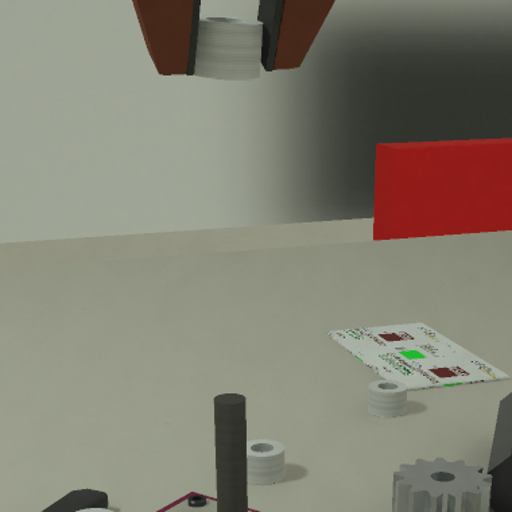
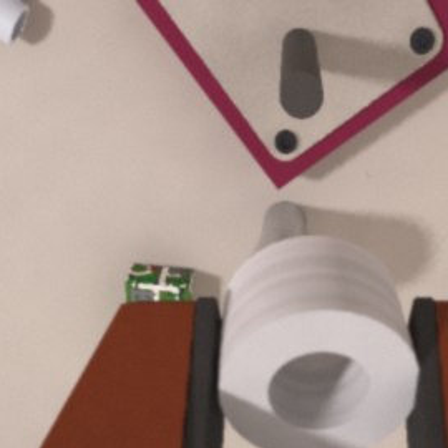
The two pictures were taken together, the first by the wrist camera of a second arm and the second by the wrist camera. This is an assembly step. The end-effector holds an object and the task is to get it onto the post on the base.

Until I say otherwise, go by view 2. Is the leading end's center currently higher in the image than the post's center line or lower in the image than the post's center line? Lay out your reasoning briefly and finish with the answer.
Leading end at (311, 312), post at (301, 95)
Gap along the axis ≈ 84.2 mm
Pushed straight on, it lands at (301, 103)
Its miss has a component of 7.2 px toward the bottom of the picture
Scale that way ≈ 5.31 px/mm
Offset = 7.2 / 5.31 = 1.4 mm
Final answer: lower
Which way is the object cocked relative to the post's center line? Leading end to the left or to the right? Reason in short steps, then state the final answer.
Leading end at (311, 312)
10 mm back along its center line: (318, 376)
If it were straight, that would be at (313, 367)
The difference has a component of 4.6 px to the right
At about 11.01 px/mm, that's 4.6 / 11.01 = 0.4 mm
Its tail end leans asin(0.4 / 10) = 2° that way, so its leading end points to the left
Final answer: left
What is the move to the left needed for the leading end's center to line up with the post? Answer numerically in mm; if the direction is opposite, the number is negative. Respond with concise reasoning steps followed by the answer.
Leading end at (311, 312), post at (301, 95)
Gap along the axis ≈ 84.2 mm
Pushed straight on, it lands at (301, 103)
Its miss has a component of 0.3 px to the left
Scale that way ≈ 5.0 px/mm
Offset = 0.3 / 5.0 = 0.1 mm
Final answer: -0.1
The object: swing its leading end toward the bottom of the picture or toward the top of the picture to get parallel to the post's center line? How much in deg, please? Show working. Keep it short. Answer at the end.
Leading end at (311, 312)
10 mm back along its center line: (318, 376)
If it were straight, that would be at (313, 367)
The difference has a component of 9.4 px toward the bottom of the picture
At about 9.07 px/mm, that's 9.4 / 9.07 = 1.0 mm
Its tail end leans asin(1.0 / 10) = 6° that way, so its leading end points toward the top of the picture
Final answer: 6° down
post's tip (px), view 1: (229, 398)
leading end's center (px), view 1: (223, 74)
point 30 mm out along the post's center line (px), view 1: (227, 292)
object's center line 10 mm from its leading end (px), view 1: (225, 30)
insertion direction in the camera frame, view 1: [0.00, 0.91, 0.41]
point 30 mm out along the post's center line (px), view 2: (303, 140)
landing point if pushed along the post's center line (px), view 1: (231, 400)
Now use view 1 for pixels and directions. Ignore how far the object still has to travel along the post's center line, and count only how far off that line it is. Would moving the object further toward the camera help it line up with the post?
No
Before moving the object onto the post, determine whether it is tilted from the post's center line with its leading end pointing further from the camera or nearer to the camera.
further
